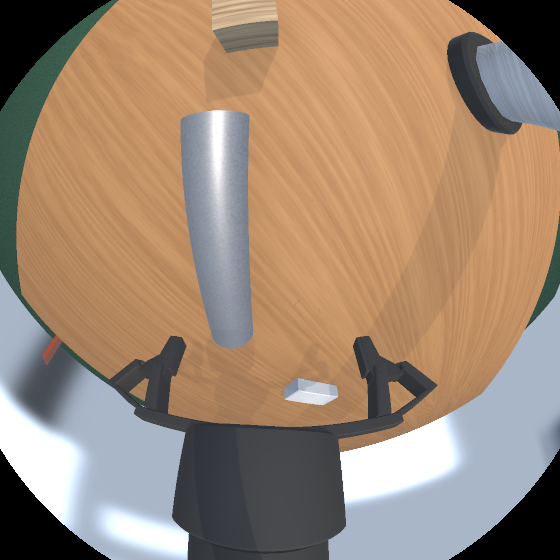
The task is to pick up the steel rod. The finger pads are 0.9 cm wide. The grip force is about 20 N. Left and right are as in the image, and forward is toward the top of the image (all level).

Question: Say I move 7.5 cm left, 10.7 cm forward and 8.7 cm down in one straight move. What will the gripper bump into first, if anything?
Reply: The table
